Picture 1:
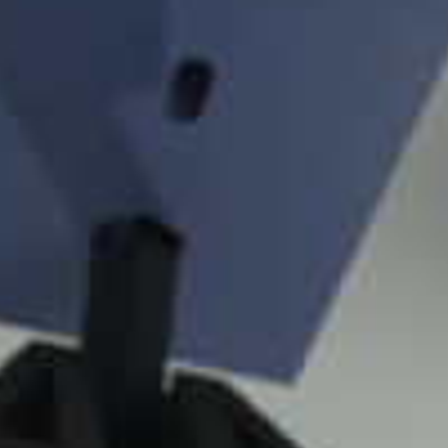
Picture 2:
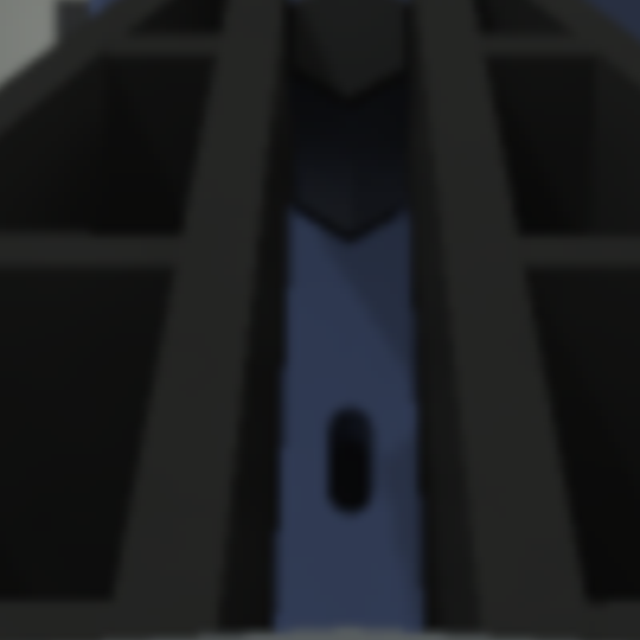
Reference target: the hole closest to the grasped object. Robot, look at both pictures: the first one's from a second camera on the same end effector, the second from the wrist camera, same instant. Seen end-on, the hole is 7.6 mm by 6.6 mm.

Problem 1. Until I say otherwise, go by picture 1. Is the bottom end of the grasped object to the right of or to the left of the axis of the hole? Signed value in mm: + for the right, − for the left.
-0.1
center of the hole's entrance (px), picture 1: (136, 246)
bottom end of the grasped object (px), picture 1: (133, 260)
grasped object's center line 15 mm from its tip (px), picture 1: (114, 419)
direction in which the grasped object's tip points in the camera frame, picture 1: [0.10, -0.81, 0.57]
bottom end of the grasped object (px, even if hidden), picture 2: (351, 176)
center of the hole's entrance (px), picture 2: (350, 181)
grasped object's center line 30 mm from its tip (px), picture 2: (349, 50)
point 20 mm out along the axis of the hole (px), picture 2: (351, 103)
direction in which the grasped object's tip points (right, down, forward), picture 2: [0.01, 0.22, 0.98]
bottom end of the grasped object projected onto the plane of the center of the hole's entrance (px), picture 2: (351, 180)
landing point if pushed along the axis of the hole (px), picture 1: (135, 246)
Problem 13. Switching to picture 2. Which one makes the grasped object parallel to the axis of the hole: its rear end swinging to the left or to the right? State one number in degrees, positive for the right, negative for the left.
0.3
